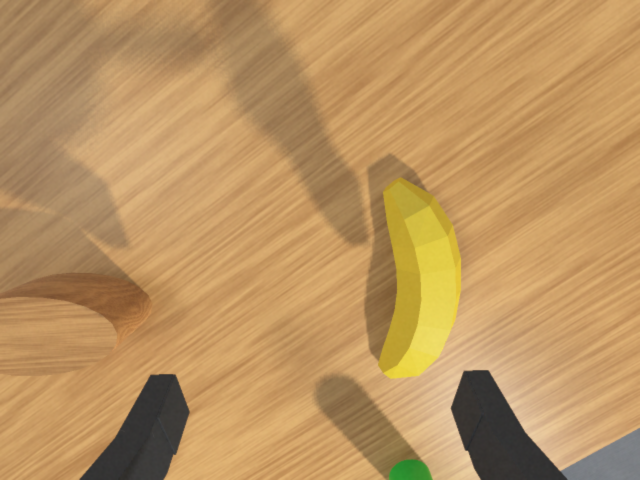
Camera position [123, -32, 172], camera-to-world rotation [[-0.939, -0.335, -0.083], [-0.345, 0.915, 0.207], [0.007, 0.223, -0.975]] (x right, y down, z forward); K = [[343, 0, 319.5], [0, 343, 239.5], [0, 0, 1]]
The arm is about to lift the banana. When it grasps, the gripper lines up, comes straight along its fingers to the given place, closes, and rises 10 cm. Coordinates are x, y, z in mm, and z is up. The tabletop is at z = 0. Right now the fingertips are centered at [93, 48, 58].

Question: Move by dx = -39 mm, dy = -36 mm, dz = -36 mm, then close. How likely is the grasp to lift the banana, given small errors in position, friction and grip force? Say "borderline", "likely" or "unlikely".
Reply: borderline

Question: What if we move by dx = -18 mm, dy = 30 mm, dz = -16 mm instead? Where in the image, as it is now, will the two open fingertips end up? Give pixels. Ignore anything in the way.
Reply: [218, 436] and [450, 433]

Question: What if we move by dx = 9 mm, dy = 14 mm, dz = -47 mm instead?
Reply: [194, 351] and [394, 349]

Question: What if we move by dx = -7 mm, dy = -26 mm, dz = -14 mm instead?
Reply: [228, 324] and [485, 321]

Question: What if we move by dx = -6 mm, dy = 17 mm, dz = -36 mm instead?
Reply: [212, 377] and [423, 375]

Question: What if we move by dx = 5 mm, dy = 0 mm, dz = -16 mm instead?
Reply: [185, 365] and [430, 362]

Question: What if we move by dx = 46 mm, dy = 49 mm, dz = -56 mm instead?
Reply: [118, 375] and [305, 373]
